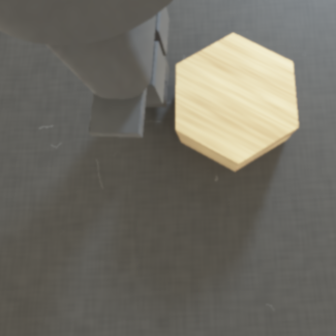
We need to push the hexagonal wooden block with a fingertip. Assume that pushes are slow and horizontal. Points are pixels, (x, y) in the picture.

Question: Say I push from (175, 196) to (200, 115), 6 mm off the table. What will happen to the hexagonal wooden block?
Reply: It slides, and turns clockwise by about 30° (seen from above).
